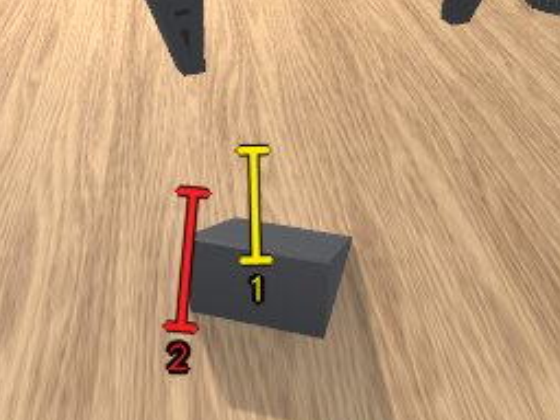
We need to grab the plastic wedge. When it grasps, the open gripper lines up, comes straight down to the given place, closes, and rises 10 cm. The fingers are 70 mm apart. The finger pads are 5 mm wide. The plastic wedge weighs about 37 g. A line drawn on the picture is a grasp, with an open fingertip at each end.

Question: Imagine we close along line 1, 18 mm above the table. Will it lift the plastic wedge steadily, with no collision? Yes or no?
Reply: No
